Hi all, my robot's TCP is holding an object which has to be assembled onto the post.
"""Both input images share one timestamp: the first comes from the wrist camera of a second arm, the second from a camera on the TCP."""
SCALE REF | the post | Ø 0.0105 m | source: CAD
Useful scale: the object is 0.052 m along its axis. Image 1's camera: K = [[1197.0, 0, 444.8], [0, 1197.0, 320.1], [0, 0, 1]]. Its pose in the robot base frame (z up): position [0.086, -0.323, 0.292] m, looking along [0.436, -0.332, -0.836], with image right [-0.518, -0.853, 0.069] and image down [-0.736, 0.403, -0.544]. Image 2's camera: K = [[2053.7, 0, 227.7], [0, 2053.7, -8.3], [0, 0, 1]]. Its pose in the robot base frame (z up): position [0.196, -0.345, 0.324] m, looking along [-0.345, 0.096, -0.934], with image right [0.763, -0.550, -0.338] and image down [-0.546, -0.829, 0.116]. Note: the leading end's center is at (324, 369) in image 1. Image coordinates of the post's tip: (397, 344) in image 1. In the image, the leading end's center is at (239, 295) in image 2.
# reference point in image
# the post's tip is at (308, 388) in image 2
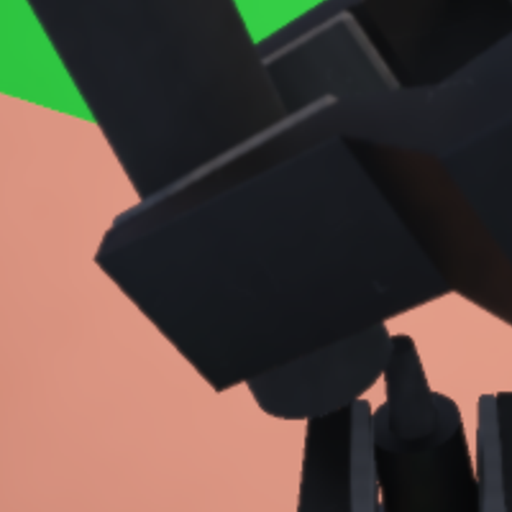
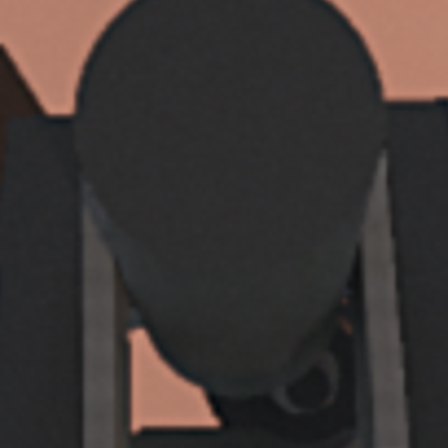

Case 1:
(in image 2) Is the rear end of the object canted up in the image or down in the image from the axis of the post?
Up
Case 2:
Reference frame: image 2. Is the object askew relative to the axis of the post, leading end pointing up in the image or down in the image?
Down
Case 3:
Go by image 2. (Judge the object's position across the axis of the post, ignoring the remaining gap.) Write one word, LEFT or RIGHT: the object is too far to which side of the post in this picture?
LEFT
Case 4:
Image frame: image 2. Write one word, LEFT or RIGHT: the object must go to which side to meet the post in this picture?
RIGHT
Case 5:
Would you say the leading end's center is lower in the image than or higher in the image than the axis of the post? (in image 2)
Higher
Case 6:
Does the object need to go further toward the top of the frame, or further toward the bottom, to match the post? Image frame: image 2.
Further toward the bottom
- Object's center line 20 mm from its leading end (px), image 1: (232, 193)
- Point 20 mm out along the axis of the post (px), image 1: (358, 162)
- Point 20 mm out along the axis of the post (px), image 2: (319, 415)
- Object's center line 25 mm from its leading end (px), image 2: (235, 228)
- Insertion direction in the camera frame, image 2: [0.00, 0.11, 0.99]
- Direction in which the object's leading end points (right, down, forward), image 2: [0.01, 0.29, 0.96]
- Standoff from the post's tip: 1 mm
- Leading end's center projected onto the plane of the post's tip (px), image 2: (239, 294)
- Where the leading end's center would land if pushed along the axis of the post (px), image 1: (327, 380)
